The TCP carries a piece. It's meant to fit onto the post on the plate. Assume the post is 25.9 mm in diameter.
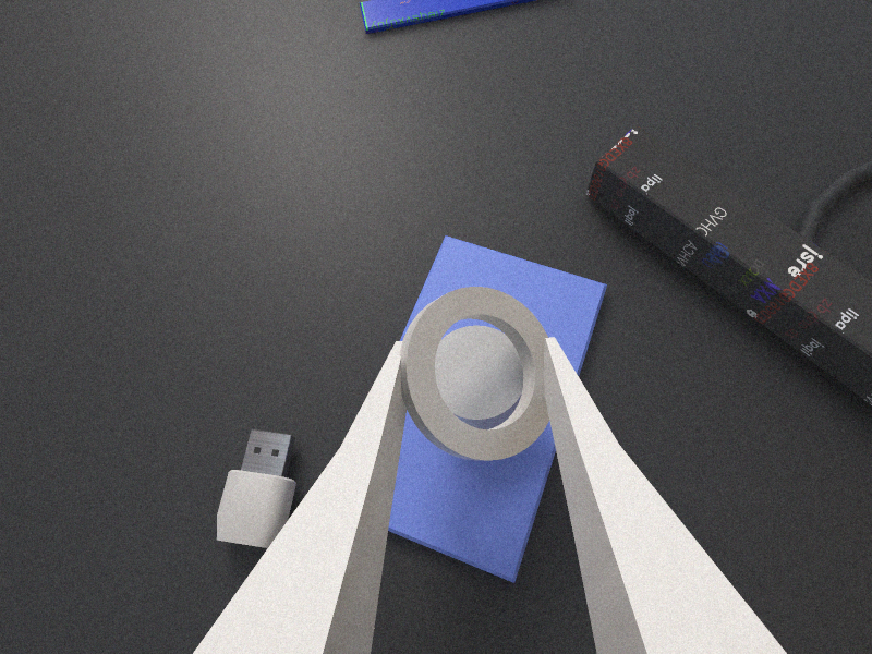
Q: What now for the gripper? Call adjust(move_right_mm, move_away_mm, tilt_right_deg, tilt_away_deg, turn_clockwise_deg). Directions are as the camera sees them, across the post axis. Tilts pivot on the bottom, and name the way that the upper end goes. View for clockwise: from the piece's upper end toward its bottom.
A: adjust(0.1, 4.1, -29, 8, 0)
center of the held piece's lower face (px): x=476, y=373
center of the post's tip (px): x=476, y=371
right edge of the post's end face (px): x=526, y=372
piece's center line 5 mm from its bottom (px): x=486, y=371
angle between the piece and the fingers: 46.3°
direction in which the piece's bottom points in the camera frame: [-0.43, 0.20, 0.88]
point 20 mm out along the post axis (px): x=477, y=343
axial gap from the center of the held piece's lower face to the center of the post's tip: 10 mm
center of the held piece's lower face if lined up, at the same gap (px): x=477, y=357
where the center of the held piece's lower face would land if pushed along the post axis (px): x=475, y=386
